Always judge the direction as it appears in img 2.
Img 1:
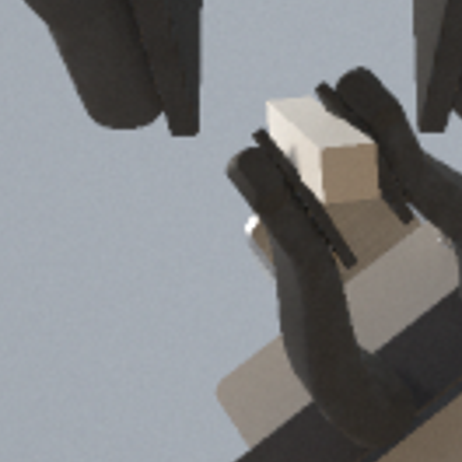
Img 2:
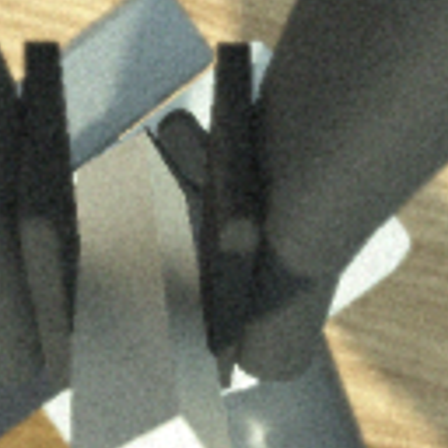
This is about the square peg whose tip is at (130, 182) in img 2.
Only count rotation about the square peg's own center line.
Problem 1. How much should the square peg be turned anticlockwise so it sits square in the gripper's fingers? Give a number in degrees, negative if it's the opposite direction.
-31
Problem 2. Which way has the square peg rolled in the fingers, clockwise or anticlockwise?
anticlockwise
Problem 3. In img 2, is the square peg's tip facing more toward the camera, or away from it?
away
